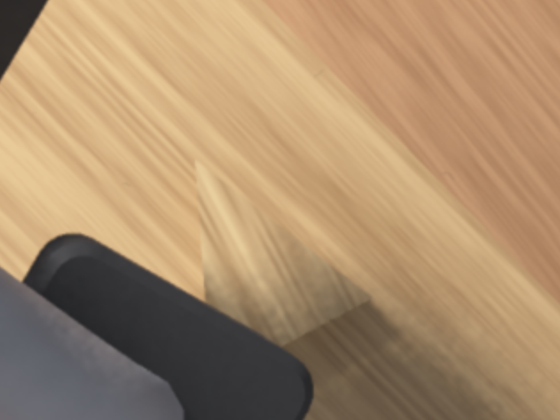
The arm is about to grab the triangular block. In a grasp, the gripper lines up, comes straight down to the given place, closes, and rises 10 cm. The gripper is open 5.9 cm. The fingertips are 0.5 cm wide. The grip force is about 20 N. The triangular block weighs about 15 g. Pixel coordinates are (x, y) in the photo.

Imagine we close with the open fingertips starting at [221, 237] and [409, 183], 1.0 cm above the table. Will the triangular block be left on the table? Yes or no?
Yes
